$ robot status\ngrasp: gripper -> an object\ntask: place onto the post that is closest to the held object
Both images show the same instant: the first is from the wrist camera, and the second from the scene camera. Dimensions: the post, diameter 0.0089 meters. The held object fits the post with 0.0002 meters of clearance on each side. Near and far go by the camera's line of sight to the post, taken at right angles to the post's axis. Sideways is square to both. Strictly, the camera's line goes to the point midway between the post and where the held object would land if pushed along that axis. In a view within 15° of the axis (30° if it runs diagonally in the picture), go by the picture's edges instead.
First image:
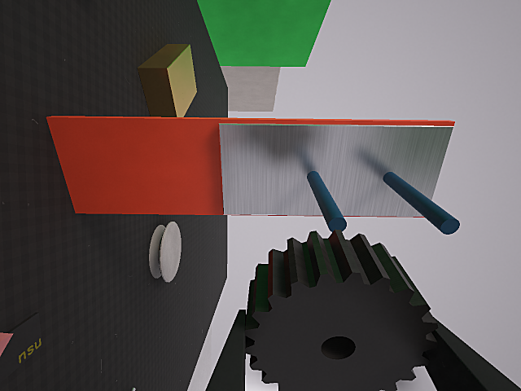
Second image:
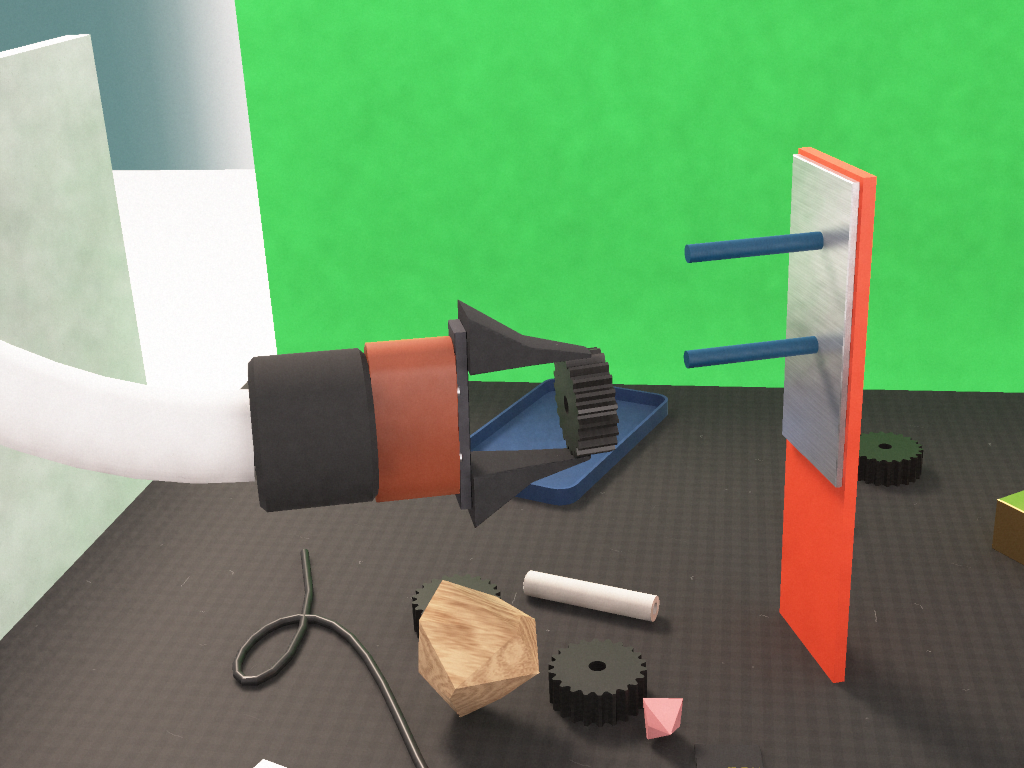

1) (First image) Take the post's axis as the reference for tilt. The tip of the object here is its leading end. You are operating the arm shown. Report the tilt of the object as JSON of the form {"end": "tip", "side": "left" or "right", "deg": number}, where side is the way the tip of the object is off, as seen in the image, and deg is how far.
{"end": "tip", "side": "right", "deg": 2}
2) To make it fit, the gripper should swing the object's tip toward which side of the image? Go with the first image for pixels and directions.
Left
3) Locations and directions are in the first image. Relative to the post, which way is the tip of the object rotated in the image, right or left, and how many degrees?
Right, 2 degrees
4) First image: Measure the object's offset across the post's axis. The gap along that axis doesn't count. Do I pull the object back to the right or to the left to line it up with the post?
right
